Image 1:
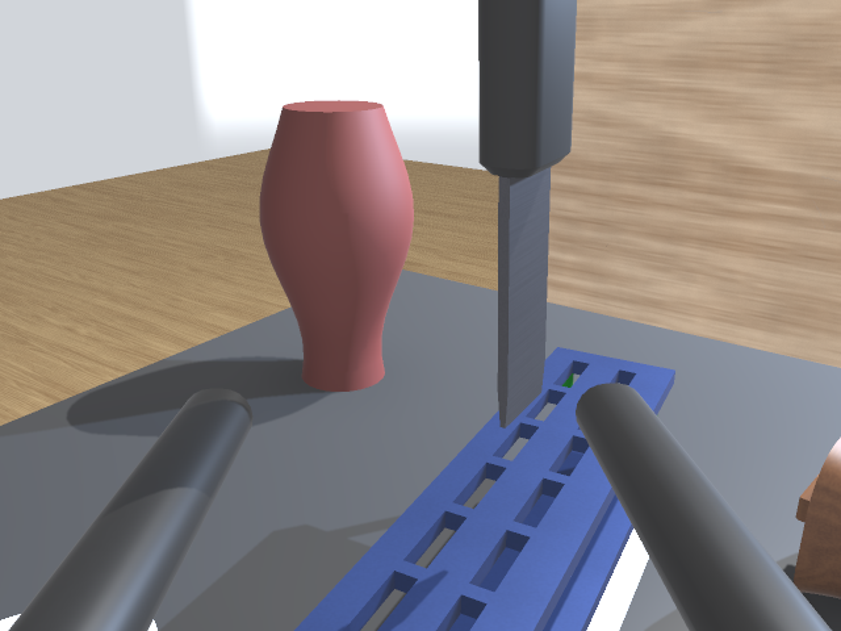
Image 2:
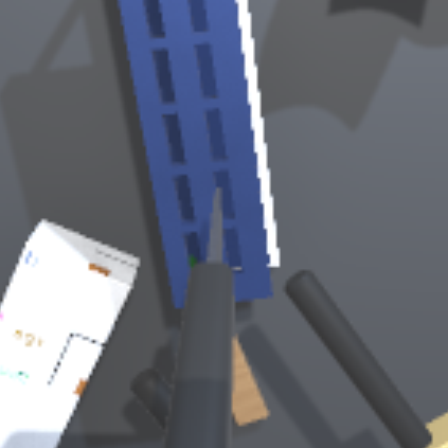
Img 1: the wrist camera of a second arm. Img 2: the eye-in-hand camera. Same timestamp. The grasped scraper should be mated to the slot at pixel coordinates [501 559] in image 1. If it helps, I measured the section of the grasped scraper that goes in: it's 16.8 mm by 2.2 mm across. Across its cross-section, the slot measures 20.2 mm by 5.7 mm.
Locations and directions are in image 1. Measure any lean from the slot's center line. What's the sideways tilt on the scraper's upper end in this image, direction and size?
Left, 2°

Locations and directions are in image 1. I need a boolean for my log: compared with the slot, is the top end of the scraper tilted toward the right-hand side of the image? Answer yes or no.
no

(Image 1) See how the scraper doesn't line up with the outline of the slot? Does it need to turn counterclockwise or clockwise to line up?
counterclockwise

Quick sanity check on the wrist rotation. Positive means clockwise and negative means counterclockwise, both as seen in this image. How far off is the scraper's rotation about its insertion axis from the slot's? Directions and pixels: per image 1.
5°

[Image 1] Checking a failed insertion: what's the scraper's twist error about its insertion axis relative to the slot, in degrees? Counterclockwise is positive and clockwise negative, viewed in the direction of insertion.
-5°

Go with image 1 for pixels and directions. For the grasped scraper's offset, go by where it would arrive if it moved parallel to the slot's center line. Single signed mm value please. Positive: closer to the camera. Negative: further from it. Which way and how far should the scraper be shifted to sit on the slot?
7.0

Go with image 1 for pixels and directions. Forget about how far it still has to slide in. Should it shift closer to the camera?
Yes

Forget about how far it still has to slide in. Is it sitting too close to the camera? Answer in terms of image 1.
No

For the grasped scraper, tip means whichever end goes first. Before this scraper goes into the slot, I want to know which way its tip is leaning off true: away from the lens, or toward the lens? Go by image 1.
Away from the lens

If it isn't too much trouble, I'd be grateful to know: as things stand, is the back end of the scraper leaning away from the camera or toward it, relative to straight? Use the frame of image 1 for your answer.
Toward

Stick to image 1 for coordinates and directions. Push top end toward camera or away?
away

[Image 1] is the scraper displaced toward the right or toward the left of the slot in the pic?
toward the right
